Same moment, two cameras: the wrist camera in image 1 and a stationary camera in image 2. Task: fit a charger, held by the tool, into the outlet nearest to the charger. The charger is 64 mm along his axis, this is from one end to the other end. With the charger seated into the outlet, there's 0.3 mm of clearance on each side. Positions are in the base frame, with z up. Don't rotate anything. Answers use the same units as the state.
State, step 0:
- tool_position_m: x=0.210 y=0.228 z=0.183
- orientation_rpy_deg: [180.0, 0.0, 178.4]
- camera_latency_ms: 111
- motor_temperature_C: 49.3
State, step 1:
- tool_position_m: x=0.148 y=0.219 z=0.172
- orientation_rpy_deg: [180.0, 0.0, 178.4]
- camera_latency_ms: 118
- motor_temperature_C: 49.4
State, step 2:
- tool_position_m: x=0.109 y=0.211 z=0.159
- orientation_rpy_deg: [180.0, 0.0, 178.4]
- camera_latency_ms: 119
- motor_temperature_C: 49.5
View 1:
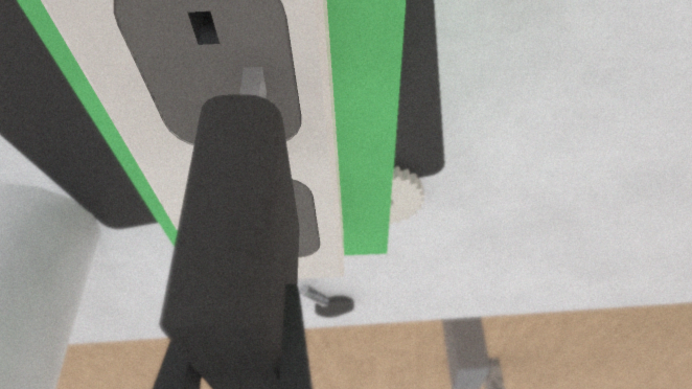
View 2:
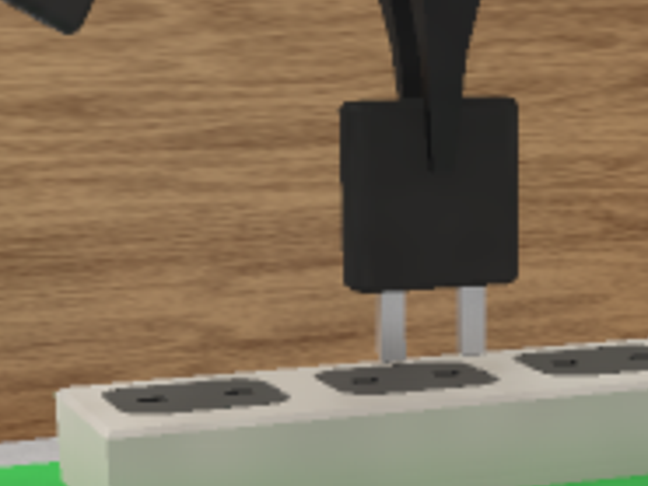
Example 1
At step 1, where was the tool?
x=0.148 y=0.219 z=0.172
